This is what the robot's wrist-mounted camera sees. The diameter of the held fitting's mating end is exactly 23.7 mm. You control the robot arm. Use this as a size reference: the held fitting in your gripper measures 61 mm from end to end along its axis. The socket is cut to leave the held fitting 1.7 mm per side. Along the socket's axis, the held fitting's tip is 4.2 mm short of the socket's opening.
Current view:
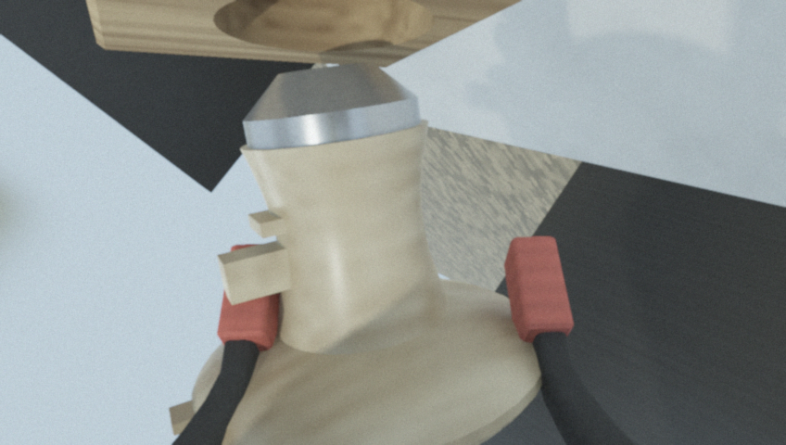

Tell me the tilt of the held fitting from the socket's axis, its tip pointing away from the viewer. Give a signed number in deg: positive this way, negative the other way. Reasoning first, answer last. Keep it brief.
If it were straight, the held fitting would be seen about 79° from end-on
It's seen about 89° from end-on
Its back end leans 89 - 79 = 10° away from the viewer, so its tip points toward the viewer
Answer: -10

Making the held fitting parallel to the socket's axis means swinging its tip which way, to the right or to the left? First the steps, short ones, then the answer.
Tip at (325, 68)
50 mm back along its center line: (377, 399)
If it were straight, that would be at (337, 433)
The difference has a component of 43.1 px to the right
At about 6.82 px/mm, that's 43.1 / 6.82 = 6.3 mm
Its back end leans asin(6.3 / 50) = 7° that way, so its tip points to the left
Answer: right

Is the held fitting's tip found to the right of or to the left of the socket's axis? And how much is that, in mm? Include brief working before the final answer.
Tip at (325, 68), socket at (326, 25)
Gap along the axis ≈ 4.2 mm
Pushed straight in, it lands at (324, 36)
Its miss has a component of 2.7 px to the left
Scale that way ≈ 7.8 px/mm
Offset = 2.7 / 7.8 = 0.3 mm
Answer: left, 0.3 mm

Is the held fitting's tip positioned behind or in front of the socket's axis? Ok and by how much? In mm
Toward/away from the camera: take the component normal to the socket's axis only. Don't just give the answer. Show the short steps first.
Tip at (325, 68), socket at (326, 25)
Gap along the axis ≈ 4.2 mm
Pushed straight in, it lands at (324, 36)
Its miss has a component of 10.3 px away from the viewer
Scale that way ≈ 2.1 px/mm
Offset = 10.3 / 2.1 = 4.9 mm
Answer: behind, 4.9 mm
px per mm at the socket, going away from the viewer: 2.2
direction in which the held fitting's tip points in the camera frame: [-0.13, -0.96, -0.25]
